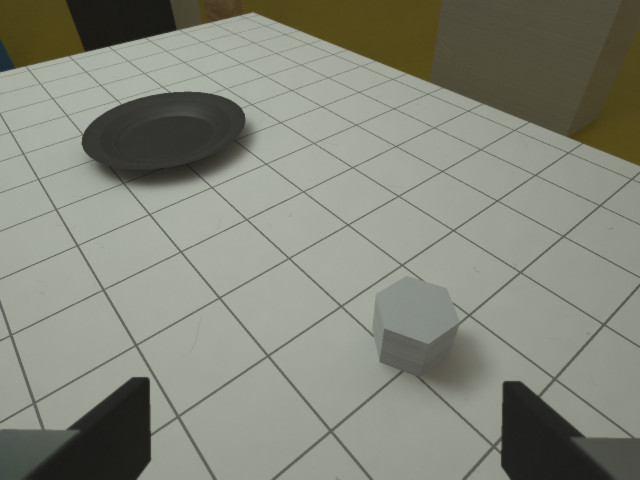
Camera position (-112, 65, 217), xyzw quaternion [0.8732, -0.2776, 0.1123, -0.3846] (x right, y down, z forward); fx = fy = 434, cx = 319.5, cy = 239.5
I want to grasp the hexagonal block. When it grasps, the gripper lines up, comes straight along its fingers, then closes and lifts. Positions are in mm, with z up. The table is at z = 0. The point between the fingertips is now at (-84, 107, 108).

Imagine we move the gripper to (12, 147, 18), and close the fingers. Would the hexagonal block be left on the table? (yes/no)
no
